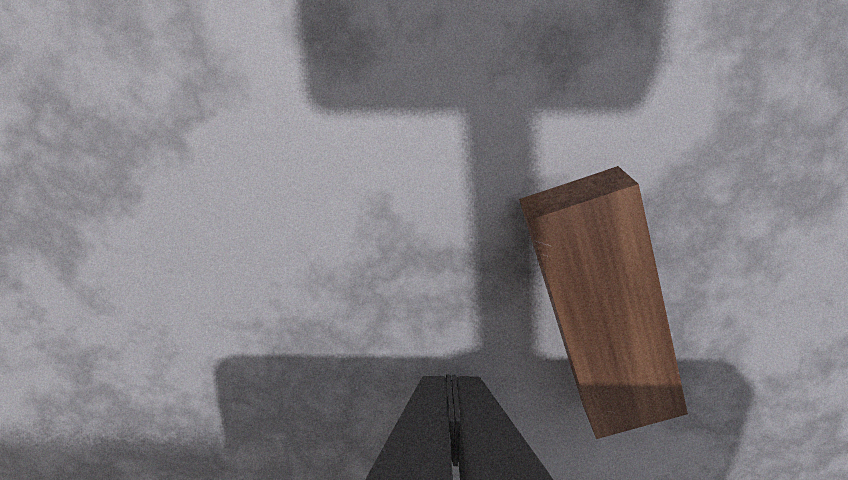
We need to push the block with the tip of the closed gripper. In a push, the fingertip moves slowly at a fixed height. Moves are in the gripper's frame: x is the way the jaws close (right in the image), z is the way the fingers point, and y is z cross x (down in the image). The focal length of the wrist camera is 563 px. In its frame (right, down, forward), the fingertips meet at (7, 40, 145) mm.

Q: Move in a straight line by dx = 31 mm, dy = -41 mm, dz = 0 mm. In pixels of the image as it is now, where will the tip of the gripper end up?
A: (592, 254)

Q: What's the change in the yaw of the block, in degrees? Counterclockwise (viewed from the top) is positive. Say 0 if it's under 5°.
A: -25

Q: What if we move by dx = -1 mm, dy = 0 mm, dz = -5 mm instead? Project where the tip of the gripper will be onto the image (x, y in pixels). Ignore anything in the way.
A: (448, 410)

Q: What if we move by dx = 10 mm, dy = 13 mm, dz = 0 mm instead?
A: (483, 435)
